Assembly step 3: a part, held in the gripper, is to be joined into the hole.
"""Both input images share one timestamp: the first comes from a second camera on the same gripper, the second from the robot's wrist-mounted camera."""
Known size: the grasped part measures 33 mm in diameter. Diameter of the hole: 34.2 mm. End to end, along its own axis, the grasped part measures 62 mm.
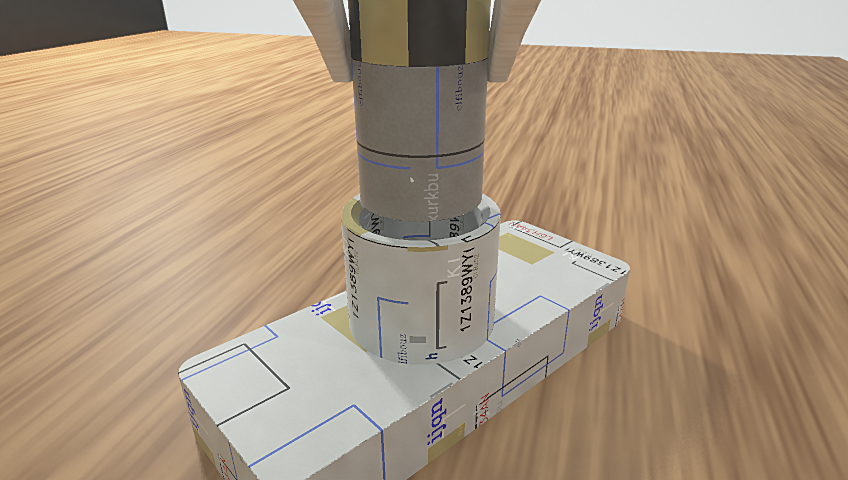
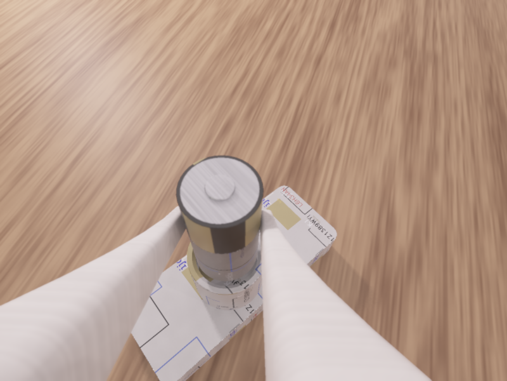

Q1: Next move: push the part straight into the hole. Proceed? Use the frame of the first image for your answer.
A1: Yes. It's lined up and straight, so slide it straight in.
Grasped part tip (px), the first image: (421, 197)
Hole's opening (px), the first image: (420, 209)
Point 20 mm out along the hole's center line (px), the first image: (420, 138)
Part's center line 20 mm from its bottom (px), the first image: (420, 124)
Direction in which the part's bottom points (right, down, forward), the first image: [0.00, 0.89, 0.46]
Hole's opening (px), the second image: (226, 253)
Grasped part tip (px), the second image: (226, 250)
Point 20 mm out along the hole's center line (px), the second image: (225, 238)
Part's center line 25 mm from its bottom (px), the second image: (224, 230)
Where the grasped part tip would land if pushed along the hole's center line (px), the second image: (227, 253)
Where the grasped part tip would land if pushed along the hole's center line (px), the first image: (421, 209)
